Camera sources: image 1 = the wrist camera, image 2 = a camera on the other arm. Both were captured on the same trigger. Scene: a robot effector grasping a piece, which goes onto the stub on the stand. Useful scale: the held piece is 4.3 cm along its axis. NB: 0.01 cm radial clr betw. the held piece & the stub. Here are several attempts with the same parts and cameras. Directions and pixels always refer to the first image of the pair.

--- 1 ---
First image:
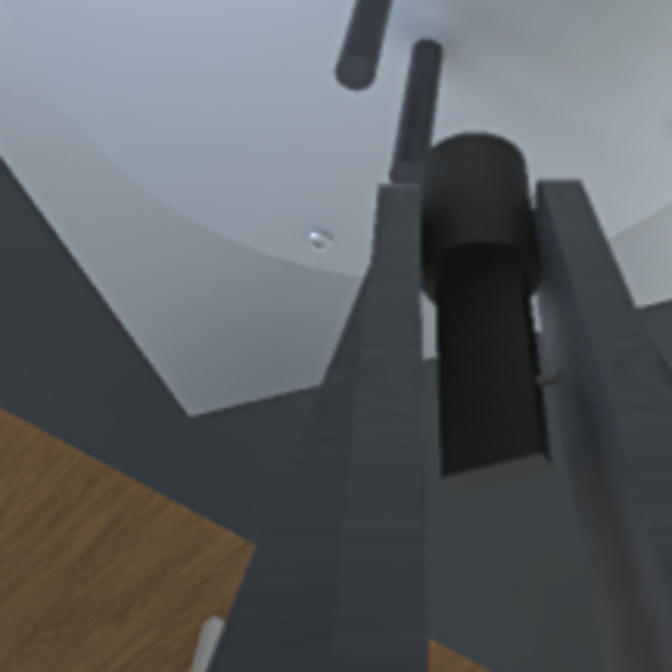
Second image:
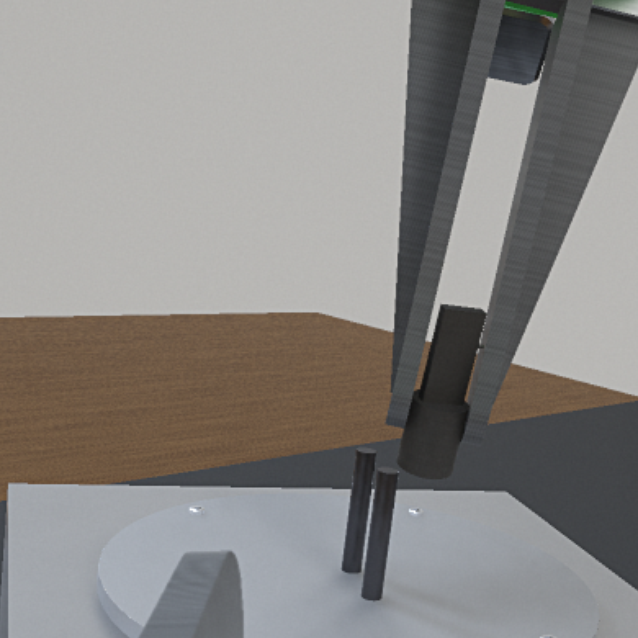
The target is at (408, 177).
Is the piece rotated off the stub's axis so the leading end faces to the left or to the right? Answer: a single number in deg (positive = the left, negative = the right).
6.4
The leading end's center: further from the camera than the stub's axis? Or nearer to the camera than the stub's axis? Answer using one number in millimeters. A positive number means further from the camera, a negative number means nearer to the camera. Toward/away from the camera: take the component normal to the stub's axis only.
-3.6
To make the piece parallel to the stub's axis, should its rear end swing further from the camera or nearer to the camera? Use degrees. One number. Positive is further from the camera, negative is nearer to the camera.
-8.3
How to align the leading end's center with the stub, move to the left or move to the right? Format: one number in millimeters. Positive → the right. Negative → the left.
-8.7

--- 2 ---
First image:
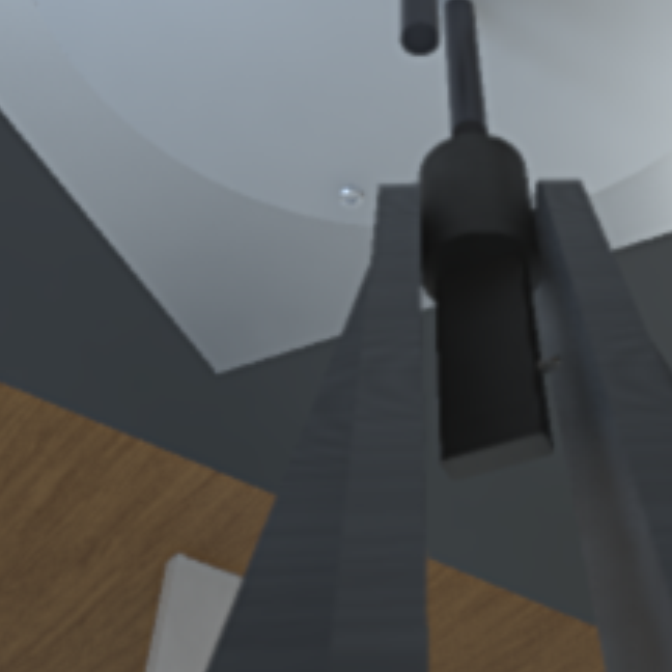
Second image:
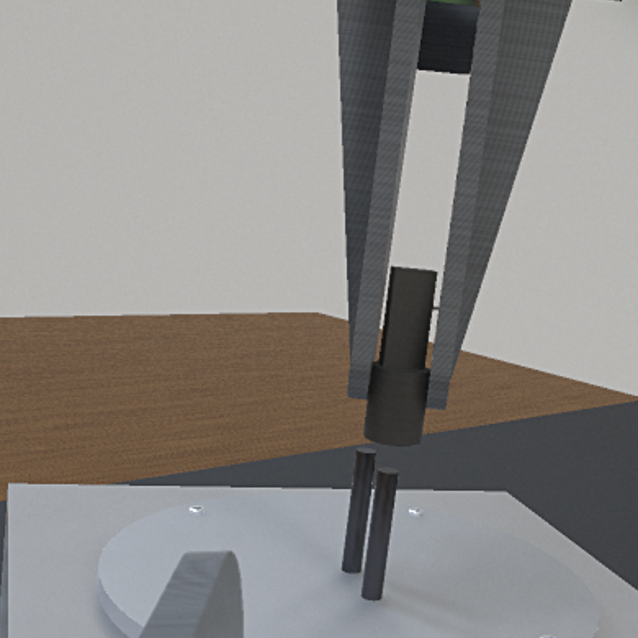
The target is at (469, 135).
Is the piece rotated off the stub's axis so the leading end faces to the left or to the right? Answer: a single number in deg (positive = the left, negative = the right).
-0.1
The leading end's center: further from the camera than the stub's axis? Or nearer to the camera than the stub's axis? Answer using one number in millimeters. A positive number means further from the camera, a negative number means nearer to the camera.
0.0
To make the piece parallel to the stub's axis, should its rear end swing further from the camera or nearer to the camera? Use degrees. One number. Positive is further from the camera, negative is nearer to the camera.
0.0
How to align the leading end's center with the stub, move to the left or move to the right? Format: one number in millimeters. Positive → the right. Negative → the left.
0.0
